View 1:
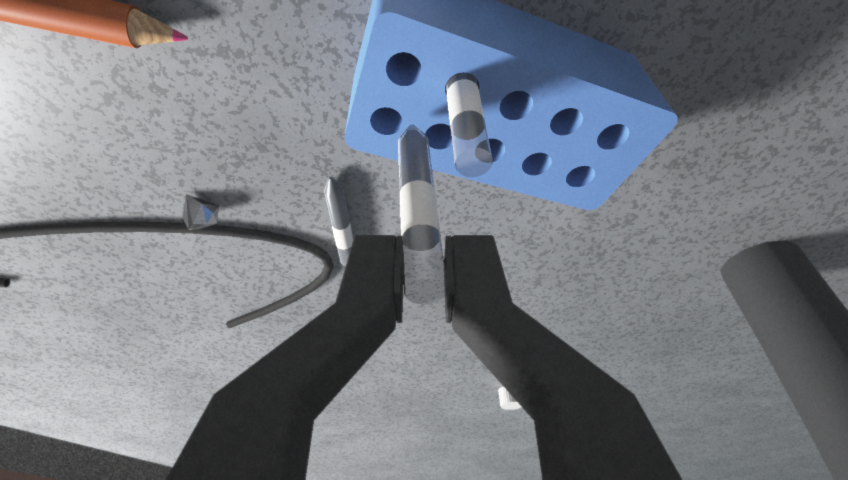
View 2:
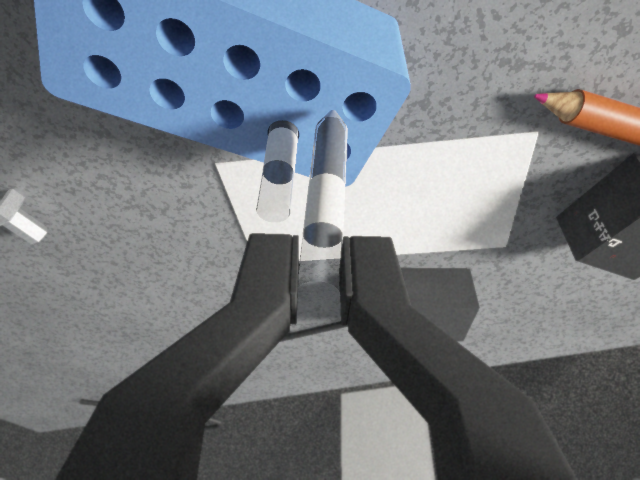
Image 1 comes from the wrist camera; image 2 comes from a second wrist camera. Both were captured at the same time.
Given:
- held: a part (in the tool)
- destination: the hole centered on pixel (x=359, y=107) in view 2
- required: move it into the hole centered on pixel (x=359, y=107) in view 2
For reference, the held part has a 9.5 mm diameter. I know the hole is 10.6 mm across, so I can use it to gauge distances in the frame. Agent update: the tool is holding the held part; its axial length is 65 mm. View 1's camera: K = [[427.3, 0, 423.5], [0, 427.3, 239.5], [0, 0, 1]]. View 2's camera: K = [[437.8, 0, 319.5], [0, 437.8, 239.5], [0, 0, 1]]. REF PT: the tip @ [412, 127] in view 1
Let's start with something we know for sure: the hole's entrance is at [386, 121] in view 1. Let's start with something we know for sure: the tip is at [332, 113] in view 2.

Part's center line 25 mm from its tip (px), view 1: [416, 177]
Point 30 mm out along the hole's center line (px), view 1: [382, 183]
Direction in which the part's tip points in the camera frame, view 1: [-0.07, -0.74, 0.67]
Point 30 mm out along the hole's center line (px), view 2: [363, 170]
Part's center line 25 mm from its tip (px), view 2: [328, 168]
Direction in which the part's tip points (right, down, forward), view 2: [0.07, -0.78, 0.62]
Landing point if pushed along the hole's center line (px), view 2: [332, 106]
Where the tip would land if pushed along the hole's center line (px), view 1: [411, 120]

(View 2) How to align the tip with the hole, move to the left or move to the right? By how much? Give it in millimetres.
Right, 8.3 mm

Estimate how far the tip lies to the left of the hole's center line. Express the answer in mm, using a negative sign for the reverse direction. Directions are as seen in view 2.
8.3

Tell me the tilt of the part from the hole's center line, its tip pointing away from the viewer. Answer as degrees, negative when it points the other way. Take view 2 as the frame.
-2

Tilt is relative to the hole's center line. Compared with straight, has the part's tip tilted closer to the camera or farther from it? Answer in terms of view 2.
Closer to the camera.

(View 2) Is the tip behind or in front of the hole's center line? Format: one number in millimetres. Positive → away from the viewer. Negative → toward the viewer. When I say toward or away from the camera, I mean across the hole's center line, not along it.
-0.7

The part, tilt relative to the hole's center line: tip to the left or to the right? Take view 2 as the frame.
Right

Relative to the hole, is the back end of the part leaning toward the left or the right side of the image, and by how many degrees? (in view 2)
Toward the left side, 3 degrees
